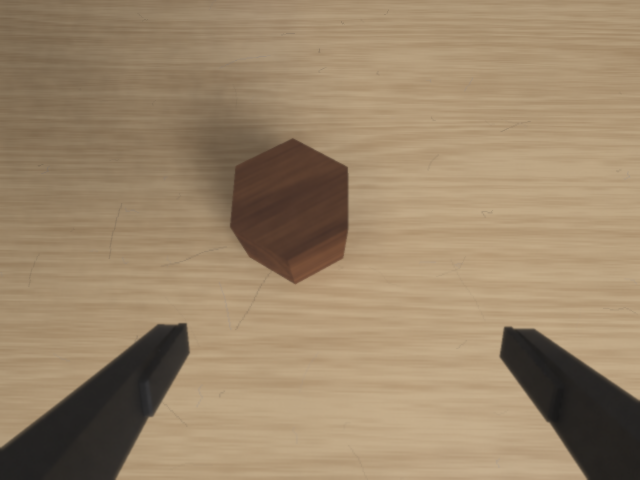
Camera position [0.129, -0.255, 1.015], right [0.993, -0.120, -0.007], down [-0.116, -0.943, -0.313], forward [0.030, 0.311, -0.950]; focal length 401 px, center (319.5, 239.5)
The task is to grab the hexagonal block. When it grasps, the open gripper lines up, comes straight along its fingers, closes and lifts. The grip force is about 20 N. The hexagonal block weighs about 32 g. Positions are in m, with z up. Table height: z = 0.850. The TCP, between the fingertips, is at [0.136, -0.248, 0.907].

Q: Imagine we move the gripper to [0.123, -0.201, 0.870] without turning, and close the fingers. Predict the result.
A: It's held firmly, and lifts cleanly.
